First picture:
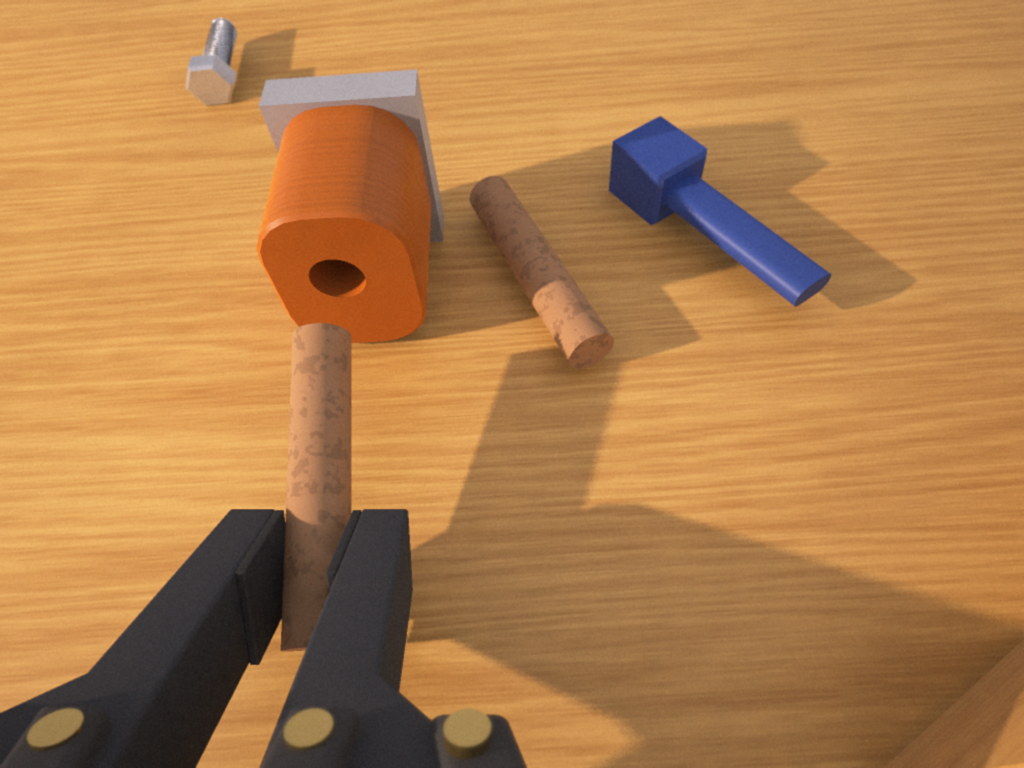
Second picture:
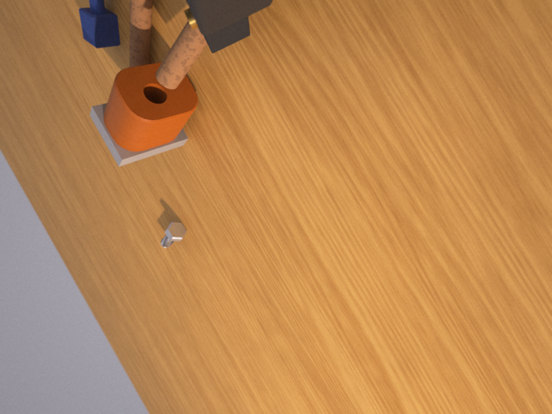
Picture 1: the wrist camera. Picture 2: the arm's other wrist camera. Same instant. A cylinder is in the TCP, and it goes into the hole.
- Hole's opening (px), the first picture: (337, 279)
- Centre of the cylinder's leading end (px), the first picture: (322, 336)
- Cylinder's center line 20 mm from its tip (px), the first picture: (320, 439)
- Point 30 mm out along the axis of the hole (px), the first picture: (318, 411)
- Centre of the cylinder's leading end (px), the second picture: (167, 79)
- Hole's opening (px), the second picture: (155, 93)
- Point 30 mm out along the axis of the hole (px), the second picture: (175, 52)
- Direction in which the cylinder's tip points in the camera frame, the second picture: [-0.63, 0.42, 0.65]
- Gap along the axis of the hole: 13.3 mm
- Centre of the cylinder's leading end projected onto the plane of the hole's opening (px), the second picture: (158, 96)
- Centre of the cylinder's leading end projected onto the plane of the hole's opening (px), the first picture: (330, 282)
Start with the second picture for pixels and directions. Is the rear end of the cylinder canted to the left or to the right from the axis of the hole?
Right
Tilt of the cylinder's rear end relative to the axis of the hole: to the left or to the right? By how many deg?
Right, 5 degrees
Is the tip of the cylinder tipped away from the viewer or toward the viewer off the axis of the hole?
Toward
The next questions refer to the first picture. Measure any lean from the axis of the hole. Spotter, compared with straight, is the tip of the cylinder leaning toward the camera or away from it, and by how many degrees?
Toward the camera, 9°
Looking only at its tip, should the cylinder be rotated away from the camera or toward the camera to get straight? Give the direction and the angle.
Away from the camera, 9°
